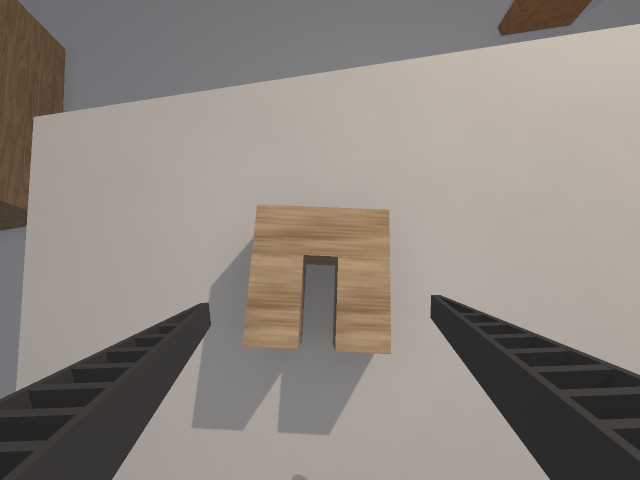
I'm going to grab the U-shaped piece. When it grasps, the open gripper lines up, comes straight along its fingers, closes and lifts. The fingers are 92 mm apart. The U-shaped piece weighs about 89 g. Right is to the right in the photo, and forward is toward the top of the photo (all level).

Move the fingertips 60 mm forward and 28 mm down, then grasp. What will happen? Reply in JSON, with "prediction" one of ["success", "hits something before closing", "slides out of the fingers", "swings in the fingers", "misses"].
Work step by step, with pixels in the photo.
Open fingertips: (238, 202) and (402, 196)
Their height above the table: 32 mm
Way in: clear.
The fingers overlap it by 2 mm from their tips.
They meet a corner or a slope.
That's too steep for friction to hold.
Answer: {"prediction": "slides out of the fingers"}

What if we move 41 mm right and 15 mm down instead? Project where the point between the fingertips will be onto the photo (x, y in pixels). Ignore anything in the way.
(408, 310)

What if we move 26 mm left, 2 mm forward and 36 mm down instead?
(272, 306)

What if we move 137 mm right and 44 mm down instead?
(562, 310)

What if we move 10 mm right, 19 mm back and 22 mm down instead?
(342, 351)

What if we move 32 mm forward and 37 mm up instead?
(320, 206)

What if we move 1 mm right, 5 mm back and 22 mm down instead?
(322, 320)

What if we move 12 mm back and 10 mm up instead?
(320, 343)

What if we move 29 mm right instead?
(391, 309)
